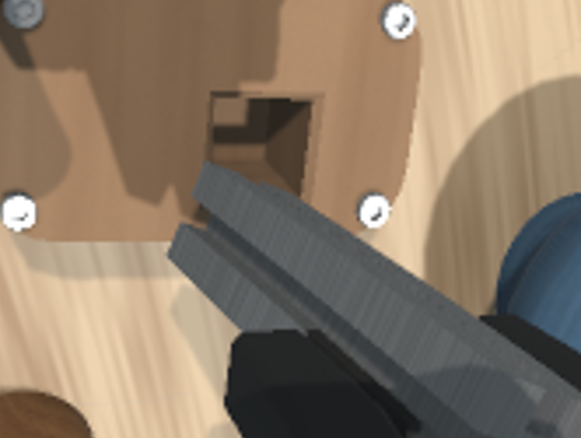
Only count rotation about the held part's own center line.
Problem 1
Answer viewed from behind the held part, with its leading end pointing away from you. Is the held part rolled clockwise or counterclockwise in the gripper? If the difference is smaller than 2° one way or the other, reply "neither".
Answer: Clockwise

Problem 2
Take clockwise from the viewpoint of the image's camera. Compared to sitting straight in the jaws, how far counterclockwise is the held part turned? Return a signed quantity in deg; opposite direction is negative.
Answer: -20

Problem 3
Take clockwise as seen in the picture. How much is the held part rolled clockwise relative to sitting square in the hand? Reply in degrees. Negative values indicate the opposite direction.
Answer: 20
